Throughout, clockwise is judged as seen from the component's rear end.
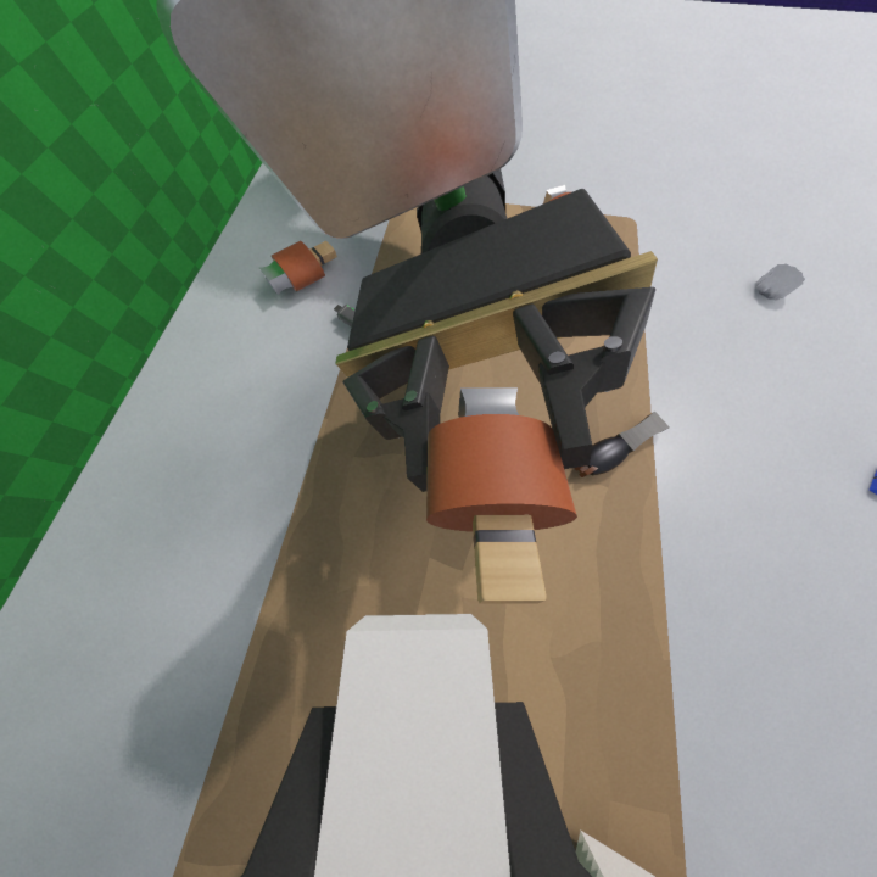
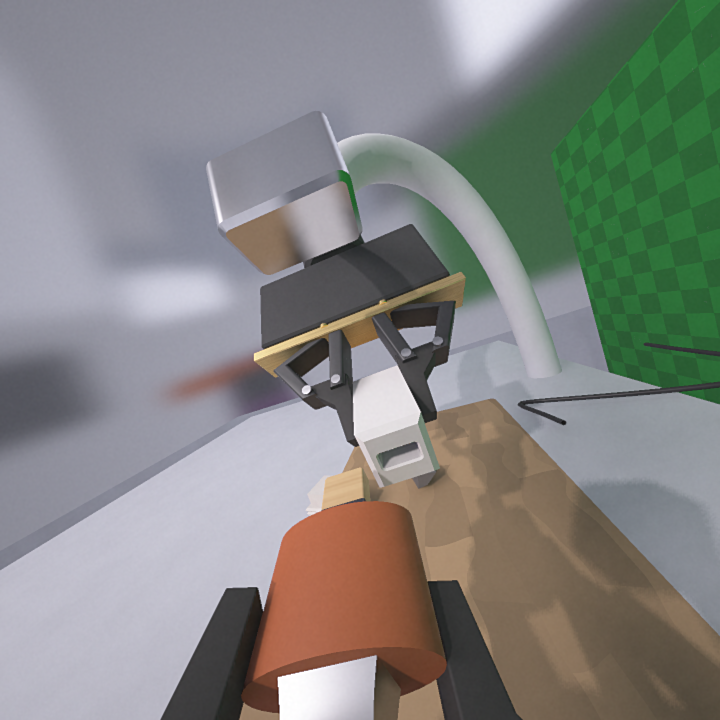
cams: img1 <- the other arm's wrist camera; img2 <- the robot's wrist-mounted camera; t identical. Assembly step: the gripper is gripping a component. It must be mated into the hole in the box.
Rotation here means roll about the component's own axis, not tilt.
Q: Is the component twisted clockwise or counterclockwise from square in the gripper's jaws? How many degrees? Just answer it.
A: 20° counterclockwise
